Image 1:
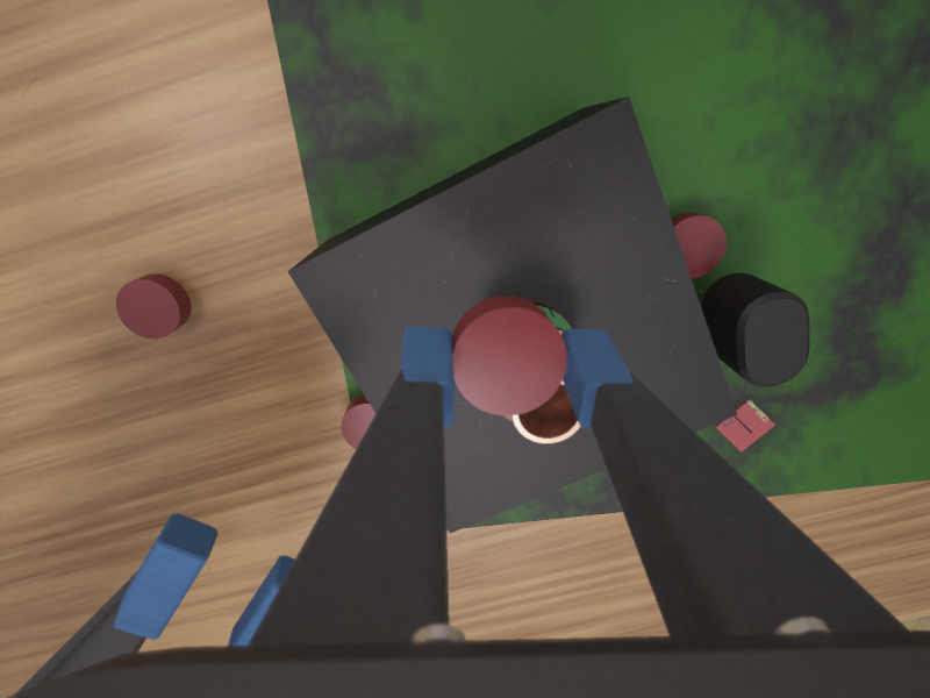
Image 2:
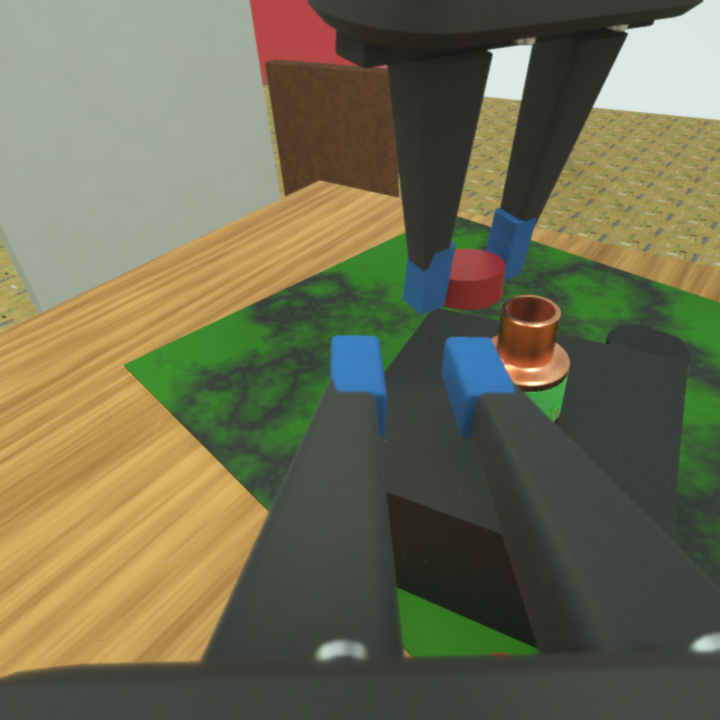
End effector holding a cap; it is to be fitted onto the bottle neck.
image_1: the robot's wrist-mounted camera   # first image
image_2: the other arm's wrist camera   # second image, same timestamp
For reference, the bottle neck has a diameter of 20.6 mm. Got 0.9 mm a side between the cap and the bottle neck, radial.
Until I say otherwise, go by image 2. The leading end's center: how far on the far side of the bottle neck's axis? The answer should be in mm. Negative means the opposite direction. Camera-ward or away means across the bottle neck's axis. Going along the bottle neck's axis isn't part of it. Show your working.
Image 2: leading end at (464, 292), bottle neck at (530, 309)
Image 1: leading end at (503, 347), bottle neck at (549, 411)
Let g be the gap along the axis, d the offset away from image 2's camera, and s the offset to the right in image 2
s ≈ -23.4 mm
In image 2 it looks 3.5 mm out along the axis: 0.85 g + 0.52 d + 0.04 s = 3.5
In image 1 it looks -5.3 mm across the axis (right is positive): 0.94 d + 0.33 s = -5.3
Solving: g = 3.6 mm, d = 2.6 mm
So: 2.6

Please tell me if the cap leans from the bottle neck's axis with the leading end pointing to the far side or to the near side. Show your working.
Leading end at (464, 292)
10 mm back along its center line: (466, 267)
If it were straight, that would be at (466, 267)
The difference has a component of 0.7 px to the far side
At about 1.37 px/mm, that's 0.7 / 1.37 = 0.5 mm
Its rear end leans asin(0.5 / 10) = 3° that way, so its leading end points to the near side
So: near side

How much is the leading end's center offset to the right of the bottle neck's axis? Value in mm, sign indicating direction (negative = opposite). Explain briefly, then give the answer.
Leading end at (464, 292), bottle neck at (530, 309)
Gap along the axis ≈ 3.5 mm
Pushed straight on, it lands at (464, 300)
Its miss has a component of 66.7 px left
Scale that way ≈ 2.85 px/mm
Offset = 66.7 / 2.85 = 23.4 mm
So: -23.4
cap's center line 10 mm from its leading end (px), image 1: (509, 361)
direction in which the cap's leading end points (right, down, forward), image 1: [-0.06, -0.33, 0.94]
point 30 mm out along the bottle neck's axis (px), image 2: (541, 229)
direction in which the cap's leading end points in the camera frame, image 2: [0.05, 0.82, 0.56]
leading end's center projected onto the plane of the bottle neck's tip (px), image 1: (502, 342)
